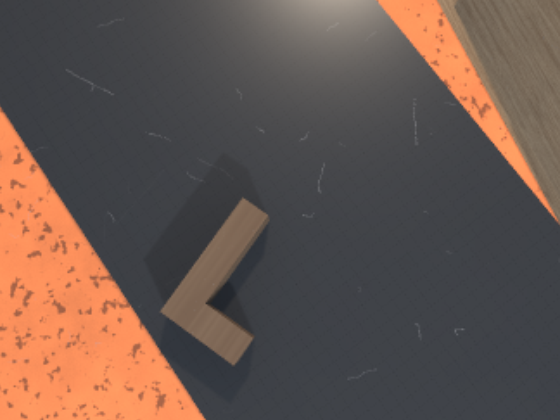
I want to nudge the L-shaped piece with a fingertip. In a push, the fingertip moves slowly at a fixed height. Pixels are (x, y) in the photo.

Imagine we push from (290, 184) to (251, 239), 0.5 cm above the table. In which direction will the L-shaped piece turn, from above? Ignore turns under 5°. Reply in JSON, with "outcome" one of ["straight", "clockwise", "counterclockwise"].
{"outcome": "straight"}
